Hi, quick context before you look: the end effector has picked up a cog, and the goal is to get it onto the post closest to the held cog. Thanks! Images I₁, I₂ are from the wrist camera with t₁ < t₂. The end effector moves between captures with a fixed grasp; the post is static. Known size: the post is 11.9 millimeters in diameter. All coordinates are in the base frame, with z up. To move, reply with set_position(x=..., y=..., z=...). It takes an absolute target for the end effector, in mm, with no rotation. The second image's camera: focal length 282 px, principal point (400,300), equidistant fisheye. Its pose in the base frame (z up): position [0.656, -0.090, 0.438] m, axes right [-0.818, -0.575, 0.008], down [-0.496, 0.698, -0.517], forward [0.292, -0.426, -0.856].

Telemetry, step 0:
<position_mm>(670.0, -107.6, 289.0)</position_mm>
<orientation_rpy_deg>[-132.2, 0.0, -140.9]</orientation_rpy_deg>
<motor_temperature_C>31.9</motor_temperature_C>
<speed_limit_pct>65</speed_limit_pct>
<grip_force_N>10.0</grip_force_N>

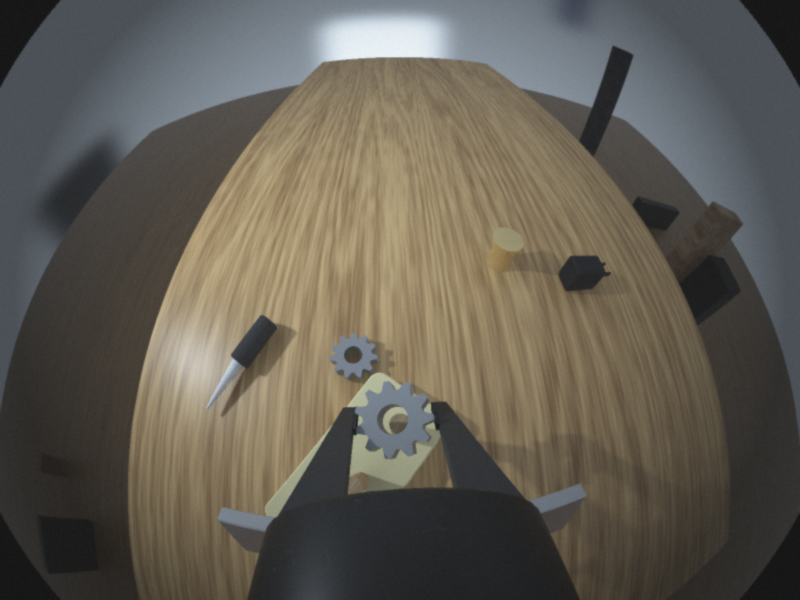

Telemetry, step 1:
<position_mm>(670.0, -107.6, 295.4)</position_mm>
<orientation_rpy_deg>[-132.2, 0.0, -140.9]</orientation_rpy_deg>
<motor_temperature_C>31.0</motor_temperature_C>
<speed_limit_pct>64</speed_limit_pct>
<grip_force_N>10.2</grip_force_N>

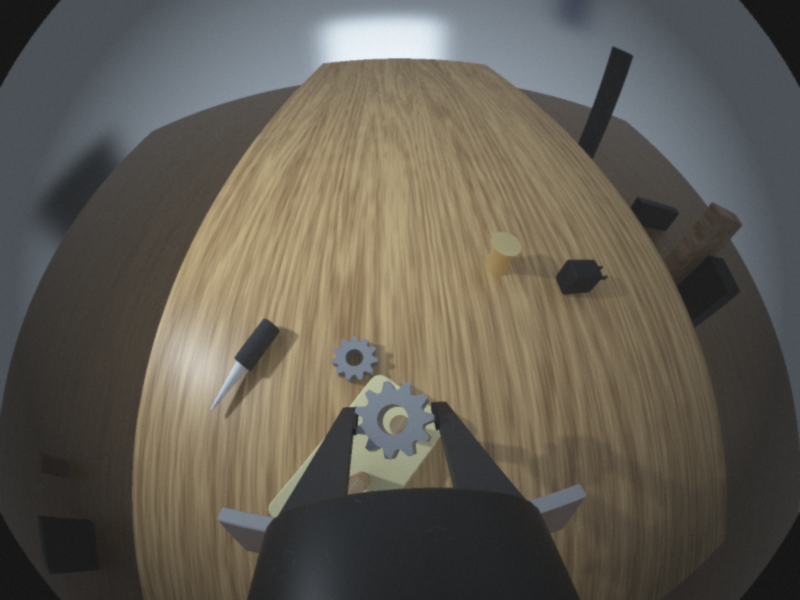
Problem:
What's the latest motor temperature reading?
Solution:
31.0 C
